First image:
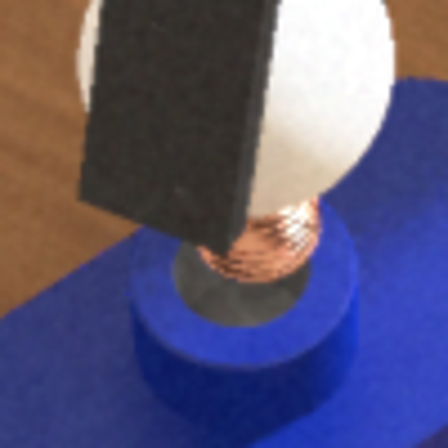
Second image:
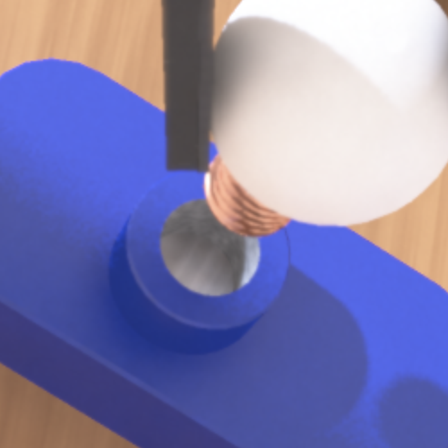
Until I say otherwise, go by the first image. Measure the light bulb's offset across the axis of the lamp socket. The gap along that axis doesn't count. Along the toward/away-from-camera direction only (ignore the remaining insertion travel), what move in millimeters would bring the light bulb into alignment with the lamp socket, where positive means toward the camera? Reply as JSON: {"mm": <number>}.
{"mm": -3.1}

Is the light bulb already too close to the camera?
Yes

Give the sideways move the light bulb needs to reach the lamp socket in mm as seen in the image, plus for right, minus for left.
-1.7 mm

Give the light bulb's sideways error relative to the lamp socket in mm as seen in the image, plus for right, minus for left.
+1.7 mm
